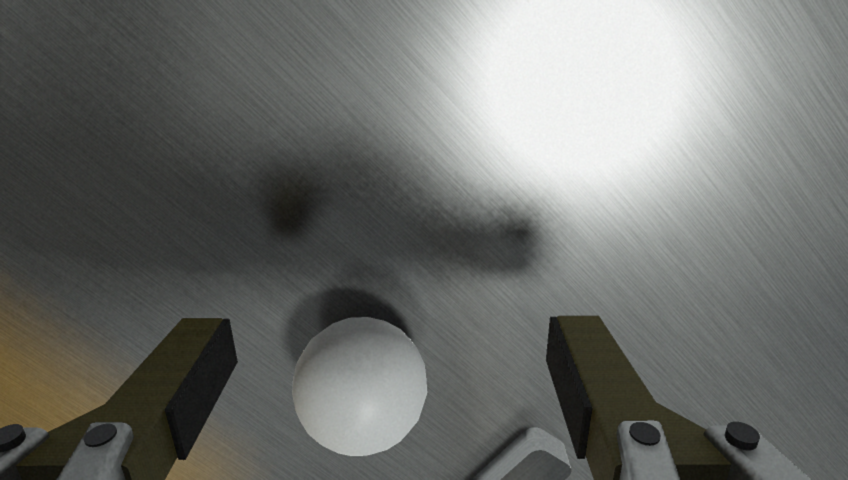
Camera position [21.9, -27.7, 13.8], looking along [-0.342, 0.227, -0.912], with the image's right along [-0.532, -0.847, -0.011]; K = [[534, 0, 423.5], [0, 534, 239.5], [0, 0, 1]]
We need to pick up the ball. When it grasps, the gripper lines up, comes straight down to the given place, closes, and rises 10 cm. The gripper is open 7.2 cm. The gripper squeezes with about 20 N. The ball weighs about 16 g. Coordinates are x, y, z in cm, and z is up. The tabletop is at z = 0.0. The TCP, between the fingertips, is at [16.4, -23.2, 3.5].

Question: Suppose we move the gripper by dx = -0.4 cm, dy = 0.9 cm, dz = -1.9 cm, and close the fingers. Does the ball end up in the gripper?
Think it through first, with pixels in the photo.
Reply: Open fingertips: [242, 324] and [510, 322]
Their height above the table: 1.7 cm
Way in: clear.
The fingers overlap it by 1.5 cm from their tips.
They meet a corner or a slope.
That's too steep for friction to hold.
Answer: No
